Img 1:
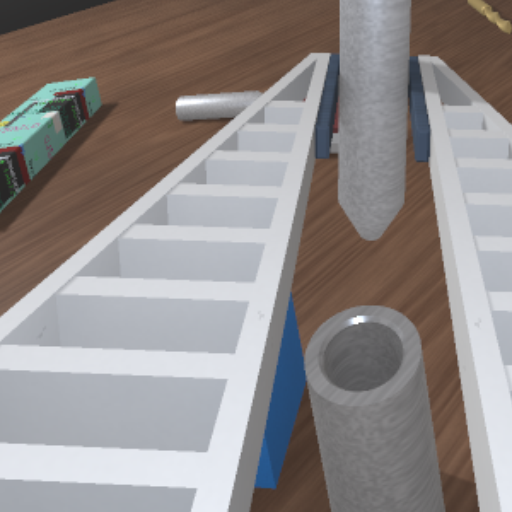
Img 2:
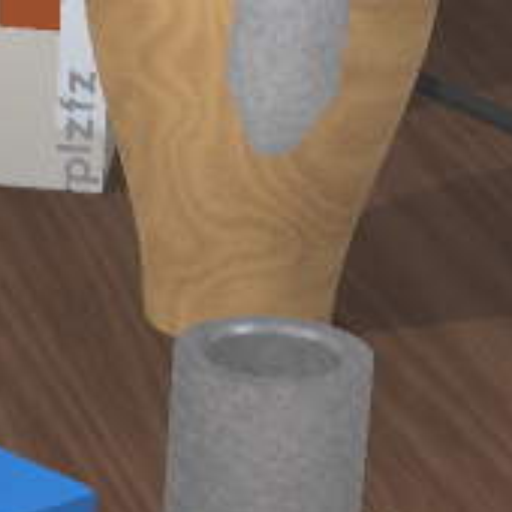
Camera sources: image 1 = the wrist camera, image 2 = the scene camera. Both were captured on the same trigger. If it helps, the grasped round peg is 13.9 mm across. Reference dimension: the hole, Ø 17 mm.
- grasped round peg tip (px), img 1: [370, 233]
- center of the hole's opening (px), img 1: [362, 350]
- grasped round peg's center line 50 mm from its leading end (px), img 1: [375, 5]
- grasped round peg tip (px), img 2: [269, 152]
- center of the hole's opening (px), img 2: [274, 350]
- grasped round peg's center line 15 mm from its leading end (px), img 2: [289, 29]
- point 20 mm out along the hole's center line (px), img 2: [285, 194]
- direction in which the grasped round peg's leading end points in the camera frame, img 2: [-0.16, 0.93, 0.32]
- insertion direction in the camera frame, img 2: [-0.07, 0.89, 0.45]
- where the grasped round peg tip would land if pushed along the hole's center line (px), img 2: [256, 328]
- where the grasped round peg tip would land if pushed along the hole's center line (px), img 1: [385, 325]

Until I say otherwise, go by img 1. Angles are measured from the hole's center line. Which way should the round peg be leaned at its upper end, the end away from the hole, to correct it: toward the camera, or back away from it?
Back away from it

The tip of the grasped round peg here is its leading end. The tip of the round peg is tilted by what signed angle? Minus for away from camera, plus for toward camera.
-2°

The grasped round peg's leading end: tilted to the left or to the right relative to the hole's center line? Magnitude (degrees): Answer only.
left, 9°

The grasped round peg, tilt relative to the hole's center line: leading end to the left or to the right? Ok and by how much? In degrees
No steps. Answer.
left, 9°

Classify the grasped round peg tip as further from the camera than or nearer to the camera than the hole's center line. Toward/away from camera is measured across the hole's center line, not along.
further

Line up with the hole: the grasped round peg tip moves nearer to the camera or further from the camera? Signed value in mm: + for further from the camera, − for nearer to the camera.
-5
